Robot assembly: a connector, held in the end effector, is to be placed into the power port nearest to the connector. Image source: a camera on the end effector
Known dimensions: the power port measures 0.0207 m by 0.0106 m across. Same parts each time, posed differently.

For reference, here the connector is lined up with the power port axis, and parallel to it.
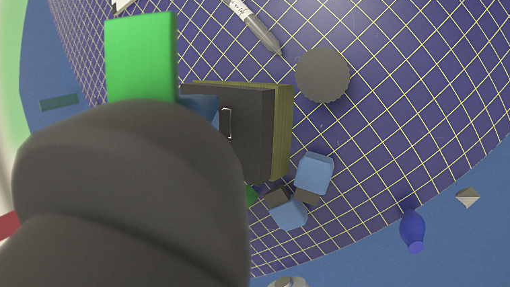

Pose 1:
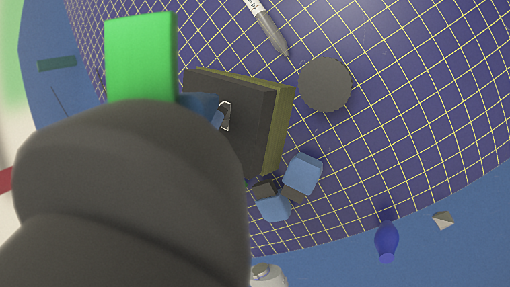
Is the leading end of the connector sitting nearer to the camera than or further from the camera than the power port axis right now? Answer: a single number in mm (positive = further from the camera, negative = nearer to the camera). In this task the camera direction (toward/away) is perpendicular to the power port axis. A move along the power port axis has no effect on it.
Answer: 2.2

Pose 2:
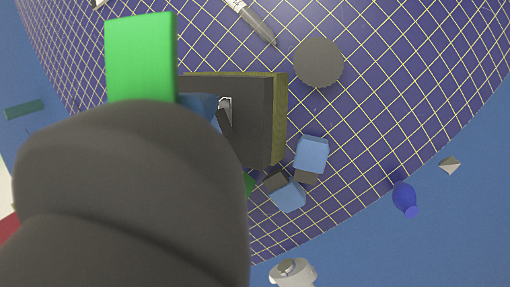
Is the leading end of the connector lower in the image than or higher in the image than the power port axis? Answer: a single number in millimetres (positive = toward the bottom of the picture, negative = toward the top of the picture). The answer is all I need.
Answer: 7.8

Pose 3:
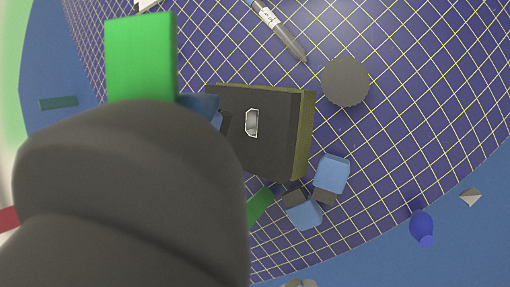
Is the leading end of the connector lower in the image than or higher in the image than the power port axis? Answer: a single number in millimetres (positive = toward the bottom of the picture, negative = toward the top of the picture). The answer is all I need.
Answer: -3.5
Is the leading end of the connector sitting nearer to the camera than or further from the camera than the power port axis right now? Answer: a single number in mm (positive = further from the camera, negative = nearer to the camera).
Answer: 9.7
